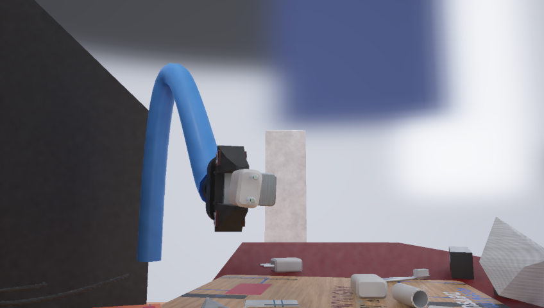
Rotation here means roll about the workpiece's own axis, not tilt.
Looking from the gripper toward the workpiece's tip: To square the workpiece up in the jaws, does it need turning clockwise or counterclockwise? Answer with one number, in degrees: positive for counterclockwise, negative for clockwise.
-6
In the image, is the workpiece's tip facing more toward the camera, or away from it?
Toward
